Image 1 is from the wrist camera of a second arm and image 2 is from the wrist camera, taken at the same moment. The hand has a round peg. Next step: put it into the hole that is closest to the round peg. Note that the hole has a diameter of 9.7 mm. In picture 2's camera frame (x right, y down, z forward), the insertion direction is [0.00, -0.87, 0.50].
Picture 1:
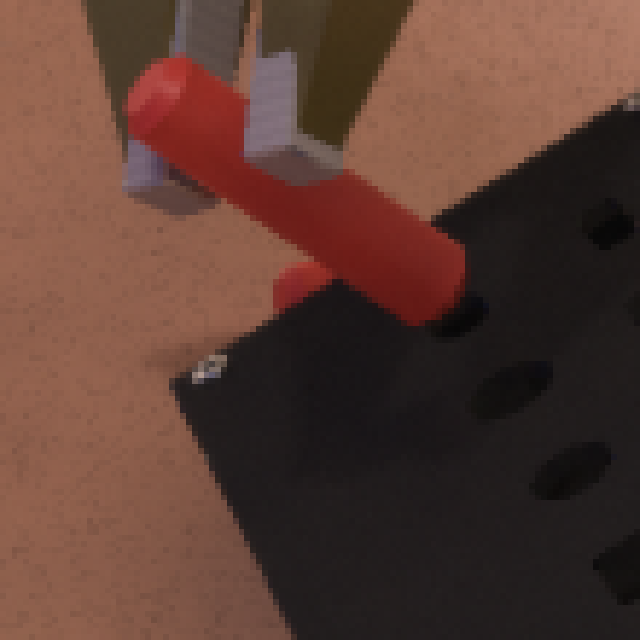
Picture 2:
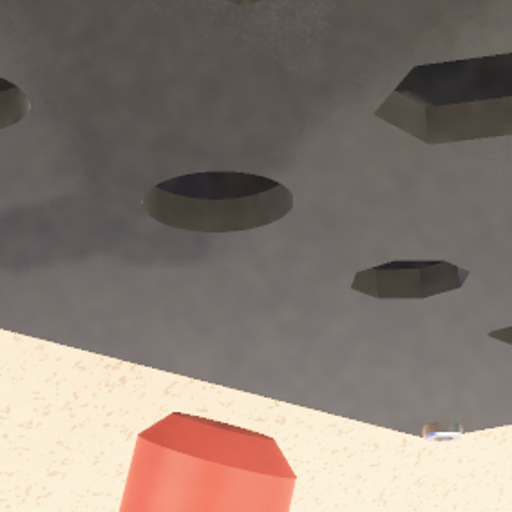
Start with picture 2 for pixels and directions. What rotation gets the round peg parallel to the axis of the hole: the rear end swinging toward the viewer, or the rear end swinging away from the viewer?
toward

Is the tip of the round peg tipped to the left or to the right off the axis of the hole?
right

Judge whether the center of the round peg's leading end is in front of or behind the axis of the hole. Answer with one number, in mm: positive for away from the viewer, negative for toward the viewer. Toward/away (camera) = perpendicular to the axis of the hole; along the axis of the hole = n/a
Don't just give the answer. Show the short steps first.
Picture 2: tip at (223, 425), hole at (218, 203)
Picture 1: tip at (446, 293), hole at (510, 389)
Let g be the gap along the axis, d the offset away from picture 2's camera, and s the offset to the right in picture 2
s ≈ 0.1 mm
In picture 2 it looks 12.9 mm out along the axis: 0.92 g + 0.4 d = 12.9
In picture 1 it looks 11.7 mm out along the axis: 0.88 g - 0.36 d - 0.31 s = 11.7
Solving: g = 13.7 mm, d = 0.8 mm
So: 0.8
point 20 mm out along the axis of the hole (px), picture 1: (420, 240)
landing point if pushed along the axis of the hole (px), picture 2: (219, 208)
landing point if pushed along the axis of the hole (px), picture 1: (508, 394)

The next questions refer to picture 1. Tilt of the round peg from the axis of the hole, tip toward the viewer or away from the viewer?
away

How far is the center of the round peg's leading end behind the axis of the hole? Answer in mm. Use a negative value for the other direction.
-0.6

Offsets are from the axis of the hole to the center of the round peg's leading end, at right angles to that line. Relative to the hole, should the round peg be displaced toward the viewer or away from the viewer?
Away from the viewer

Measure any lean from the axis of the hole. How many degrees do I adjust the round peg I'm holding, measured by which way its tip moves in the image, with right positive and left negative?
-22°

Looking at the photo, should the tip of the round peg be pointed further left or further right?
It should be pointed further left.
